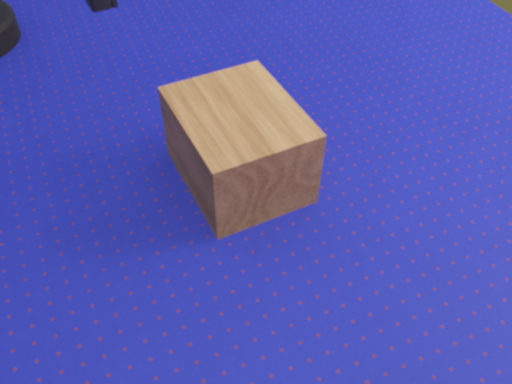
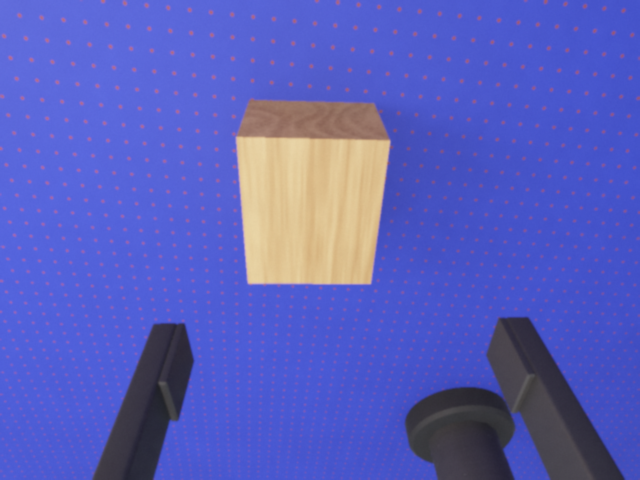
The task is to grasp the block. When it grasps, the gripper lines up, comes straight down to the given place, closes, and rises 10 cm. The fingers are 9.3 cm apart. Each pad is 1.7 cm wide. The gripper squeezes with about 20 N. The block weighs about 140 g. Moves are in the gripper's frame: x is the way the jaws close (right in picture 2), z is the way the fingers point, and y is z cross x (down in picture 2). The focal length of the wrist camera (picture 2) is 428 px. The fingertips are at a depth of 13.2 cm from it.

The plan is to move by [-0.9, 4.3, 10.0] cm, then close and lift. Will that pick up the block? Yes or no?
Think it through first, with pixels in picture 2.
Open fingertips: [225, 257] and [392, 255]
Their height above the table: 2.6 cm
Way in: clear.
The fingers overlap it by 2.4 cm from their tips.
Width at the pads: 6.2 cm
Once gripped, the pads press on it head-on.
Weight: about 140 g
Center of mass: [310, 193], 3.7 cm horizontally from the middle of where it's gripped
The pads can hold that.
Answer: Yes
